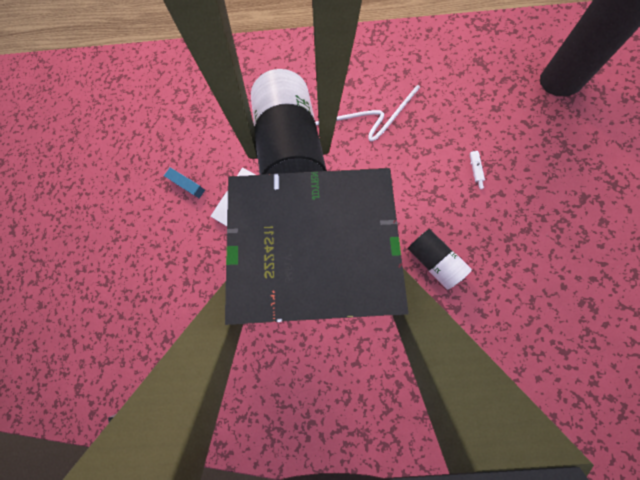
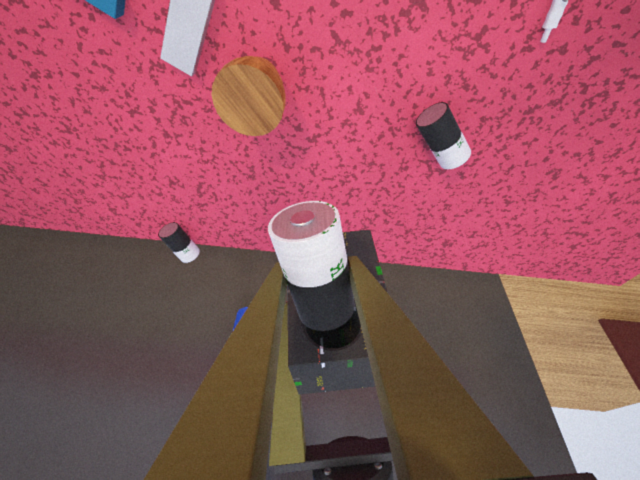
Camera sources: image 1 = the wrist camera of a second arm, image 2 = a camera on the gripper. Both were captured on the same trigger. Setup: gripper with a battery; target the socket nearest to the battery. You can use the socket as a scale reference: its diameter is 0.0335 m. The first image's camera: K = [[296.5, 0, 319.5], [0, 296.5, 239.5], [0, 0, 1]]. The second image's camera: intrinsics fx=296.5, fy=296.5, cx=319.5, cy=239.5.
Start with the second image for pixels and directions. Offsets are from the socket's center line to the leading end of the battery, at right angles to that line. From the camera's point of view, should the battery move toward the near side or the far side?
Toward the near side.
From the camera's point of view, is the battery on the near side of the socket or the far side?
The far side.
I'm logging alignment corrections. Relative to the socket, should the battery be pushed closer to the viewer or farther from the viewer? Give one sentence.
It should be pushed closer to the viewer.
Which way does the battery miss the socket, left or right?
left
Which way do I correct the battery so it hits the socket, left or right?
right
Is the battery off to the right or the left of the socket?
It's off to the left.
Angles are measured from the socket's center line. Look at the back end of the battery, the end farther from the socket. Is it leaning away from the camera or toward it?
Away
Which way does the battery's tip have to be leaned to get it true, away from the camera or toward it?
Away
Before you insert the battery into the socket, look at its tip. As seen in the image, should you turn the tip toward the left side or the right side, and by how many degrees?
The left side, 8 degrees
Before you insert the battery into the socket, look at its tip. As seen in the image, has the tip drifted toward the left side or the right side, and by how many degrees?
The right side, 8 degrees
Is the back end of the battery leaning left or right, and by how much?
Left, 8°
